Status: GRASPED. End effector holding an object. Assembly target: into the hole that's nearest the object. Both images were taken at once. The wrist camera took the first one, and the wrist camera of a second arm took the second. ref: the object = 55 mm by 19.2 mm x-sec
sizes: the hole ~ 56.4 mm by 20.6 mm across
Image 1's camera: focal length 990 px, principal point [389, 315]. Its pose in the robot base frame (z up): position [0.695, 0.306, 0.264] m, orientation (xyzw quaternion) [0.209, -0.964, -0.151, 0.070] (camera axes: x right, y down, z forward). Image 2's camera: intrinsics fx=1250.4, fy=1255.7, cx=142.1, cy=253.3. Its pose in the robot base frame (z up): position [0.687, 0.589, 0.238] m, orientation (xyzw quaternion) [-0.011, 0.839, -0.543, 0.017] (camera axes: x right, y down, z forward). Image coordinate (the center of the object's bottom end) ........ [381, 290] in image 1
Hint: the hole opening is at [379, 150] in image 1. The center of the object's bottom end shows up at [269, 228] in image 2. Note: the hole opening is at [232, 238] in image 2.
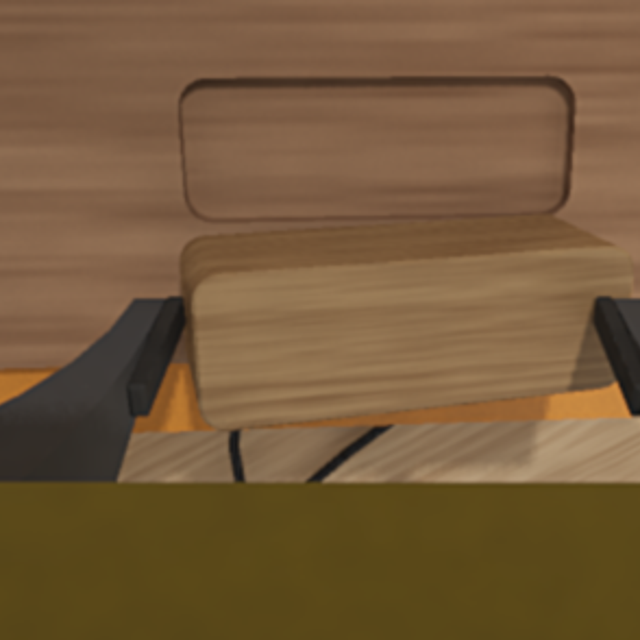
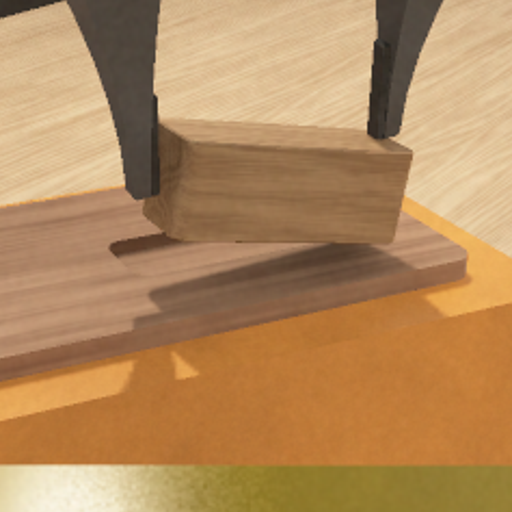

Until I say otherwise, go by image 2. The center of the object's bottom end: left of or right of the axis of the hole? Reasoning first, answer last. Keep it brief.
Leading end at [269, 228], hole at [232, 238]
Gap along the axis ≈ 9.7 mm
Pushed straight in, it lands at [268, 269]
Its miss has a component of 36.4 px right
Scale that way ≈ 4.46 px/mm
Offset = 36.4 / 4.46 = 8.2 mm
=> right
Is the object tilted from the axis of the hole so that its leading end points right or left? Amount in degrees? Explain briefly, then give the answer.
Leading end at [269, 228]
20 mm back along its center line: [287, 138]
If it were straight, that would be at [272, 139]
The difference has a component of 15.5 px right
At about 4.79 px/mm, that's 15.5 / 4.79 = 3.2 mm
Its tail end leans asin(3.2 / 20) = 9° that way, so its leading end points left
=> 9 degrees left
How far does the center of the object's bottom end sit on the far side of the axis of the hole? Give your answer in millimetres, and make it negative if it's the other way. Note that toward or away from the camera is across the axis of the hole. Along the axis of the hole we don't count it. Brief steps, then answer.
Leading end at [269, 228], hole at [232, 238]
Gap along the axis ≈ 9.7 mm
Pushed straight in, it lands at [268, 269]
Its miss has a component of 29.5 px closer to the camera
Scale that way ≈ 1.82 px/mm
Offset = 29.5 / 1.82 = 16.2 mm
=> -16.2
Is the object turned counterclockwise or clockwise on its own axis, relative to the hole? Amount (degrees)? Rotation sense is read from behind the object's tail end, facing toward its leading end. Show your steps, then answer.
Across its leading end, its midline runs from [154, 226] to [375, 230]
Matched to the hole, that would run from [154, 226] to [375, 230]
So it's rolled about 0°
=> 0 degrees
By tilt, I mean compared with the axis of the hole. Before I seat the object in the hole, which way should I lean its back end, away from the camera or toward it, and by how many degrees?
Toward the camera, by 6 degrees.
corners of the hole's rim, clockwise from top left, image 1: [175, 78], [577, 75], [569, 217], [185, 223]
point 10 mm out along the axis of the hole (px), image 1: [384, 162]
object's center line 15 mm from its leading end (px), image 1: [412, 322]
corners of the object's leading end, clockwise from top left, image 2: [136, 211], [352, 216], [399, 244], [173, 242]
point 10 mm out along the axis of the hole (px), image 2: [233, 198]
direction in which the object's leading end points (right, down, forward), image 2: [-0.15, 0.94, 0.32]
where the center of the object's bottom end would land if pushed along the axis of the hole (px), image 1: [377, 271]
